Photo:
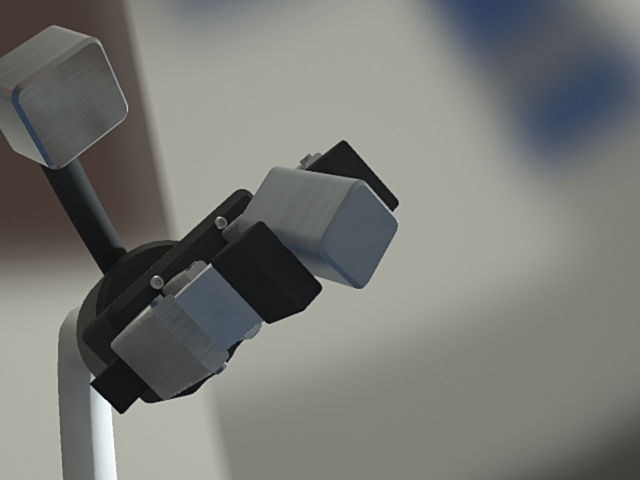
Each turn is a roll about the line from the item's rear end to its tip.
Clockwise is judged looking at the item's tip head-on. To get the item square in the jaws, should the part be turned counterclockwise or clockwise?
clockwise
